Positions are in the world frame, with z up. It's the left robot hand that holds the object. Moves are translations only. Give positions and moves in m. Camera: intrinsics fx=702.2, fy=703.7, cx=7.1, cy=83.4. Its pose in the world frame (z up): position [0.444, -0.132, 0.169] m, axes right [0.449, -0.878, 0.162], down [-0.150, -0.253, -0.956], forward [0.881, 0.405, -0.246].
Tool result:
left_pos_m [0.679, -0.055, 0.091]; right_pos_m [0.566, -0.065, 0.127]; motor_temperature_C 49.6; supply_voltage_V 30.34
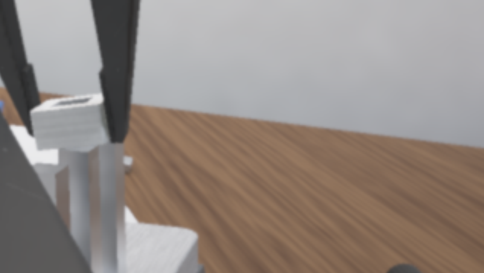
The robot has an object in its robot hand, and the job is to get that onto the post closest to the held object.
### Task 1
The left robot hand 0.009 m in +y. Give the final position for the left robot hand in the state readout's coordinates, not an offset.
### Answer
[0.679, -0.046, 0.091]
